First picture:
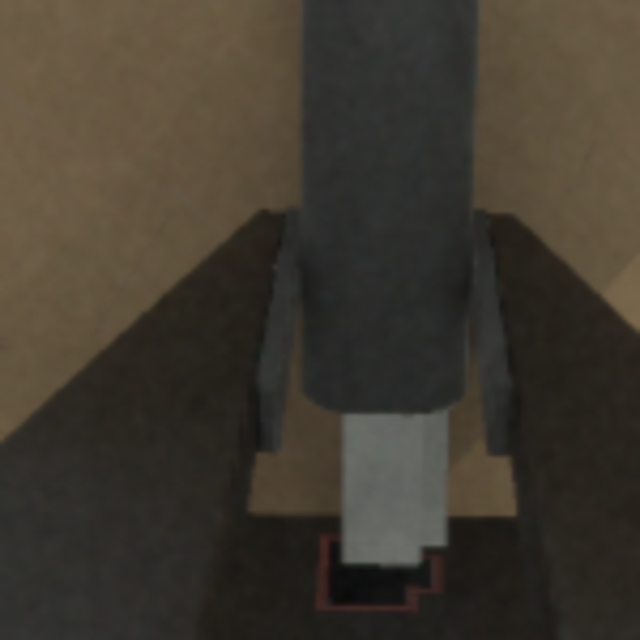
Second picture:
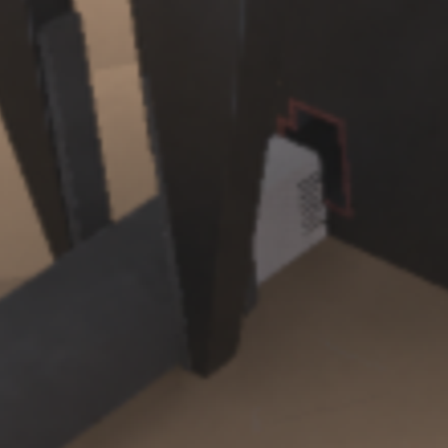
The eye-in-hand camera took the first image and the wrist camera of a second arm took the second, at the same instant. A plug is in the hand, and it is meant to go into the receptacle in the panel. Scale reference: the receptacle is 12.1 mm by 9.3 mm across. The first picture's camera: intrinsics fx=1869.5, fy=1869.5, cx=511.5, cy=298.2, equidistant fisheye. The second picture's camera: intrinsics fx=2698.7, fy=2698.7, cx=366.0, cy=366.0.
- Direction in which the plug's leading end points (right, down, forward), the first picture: [-0.04, 0.94, 0.35]
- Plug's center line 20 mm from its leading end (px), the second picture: (184, 267)
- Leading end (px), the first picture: (382, 534)
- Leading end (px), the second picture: (302, 185)
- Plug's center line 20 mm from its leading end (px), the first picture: (384, 325)
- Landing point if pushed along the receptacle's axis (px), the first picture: (382, 555)
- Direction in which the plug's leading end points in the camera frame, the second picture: [0.66, -0.50, 0.56]
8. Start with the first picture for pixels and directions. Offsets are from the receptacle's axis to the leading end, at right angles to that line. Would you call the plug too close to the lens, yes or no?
No
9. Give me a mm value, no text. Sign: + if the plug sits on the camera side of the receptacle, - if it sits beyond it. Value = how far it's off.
-3.2
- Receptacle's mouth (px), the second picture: (320, 158)
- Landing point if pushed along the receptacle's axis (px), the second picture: (314, 176)
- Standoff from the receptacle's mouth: 2.1 mm
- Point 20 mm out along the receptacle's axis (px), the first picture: (368, 362)
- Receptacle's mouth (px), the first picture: (367, 572)
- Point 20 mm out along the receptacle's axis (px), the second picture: (202, 239)
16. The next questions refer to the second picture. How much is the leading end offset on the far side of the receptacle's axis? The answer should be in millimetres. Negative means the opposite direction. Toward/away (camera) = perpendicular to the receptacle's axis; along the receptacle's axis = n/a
+3.1
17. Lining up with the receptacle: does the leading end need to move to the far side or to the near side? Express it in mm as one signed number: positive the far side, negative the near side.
-3.1
